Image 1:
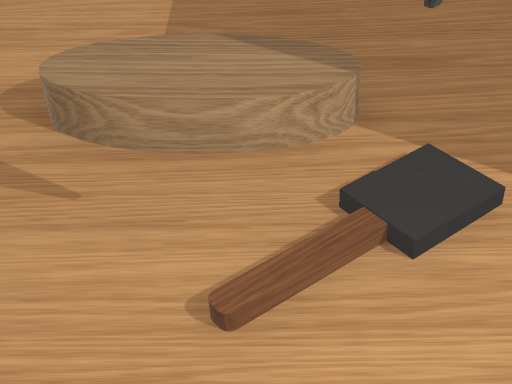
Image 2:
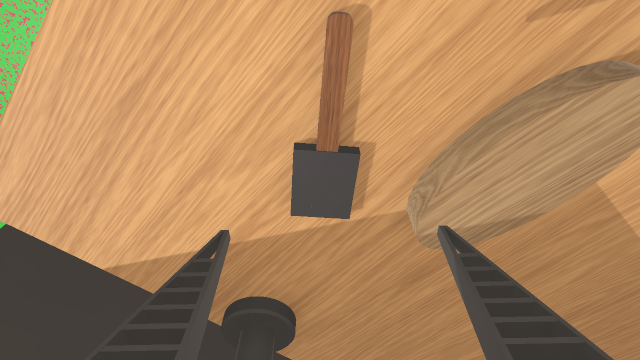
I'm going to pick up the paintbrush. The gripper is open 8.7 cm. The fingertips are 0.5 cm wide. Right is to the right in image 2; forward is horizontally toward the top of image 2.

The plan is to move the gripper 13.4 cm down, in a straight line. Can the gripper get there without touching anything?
Yes.

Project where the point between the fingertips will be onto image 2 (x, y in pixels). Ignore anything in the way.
(326, 111)

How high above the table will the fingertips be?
2.1 cm

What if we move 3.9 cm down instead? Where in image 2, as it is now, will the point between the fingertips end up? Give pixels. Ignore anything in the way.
(330, 180)
